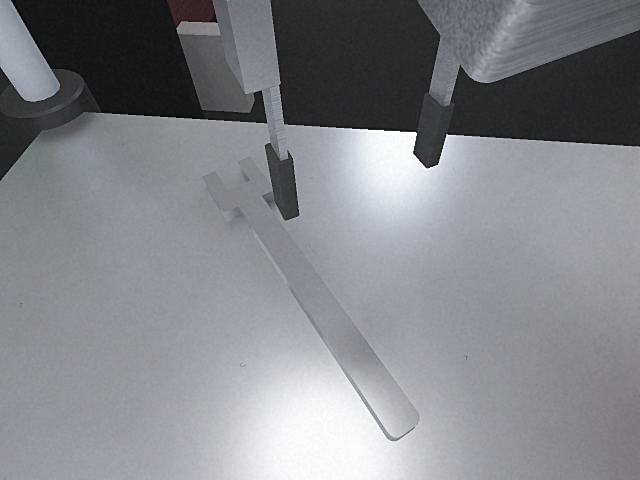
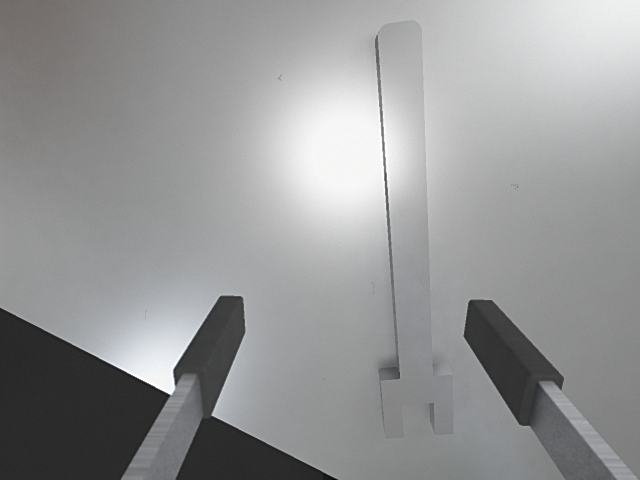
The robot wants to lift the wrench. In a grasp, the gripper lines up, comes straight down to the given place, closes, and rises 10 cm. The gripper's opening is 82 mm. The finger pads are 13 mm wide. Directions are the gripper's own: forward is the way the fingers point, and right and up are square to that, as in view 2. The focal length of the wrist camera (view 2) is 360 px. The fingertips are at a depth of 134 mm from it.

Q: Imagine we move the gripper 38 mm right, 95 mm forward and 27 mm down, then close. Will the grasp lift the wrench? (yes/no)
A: yes

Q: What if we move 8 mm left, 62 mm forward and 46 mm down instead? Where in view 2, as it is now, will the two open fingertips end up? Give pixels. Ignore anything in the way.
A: (260, 330) and (402, 333)

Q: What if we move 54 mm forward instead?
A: (268, 262) and (427, 265)
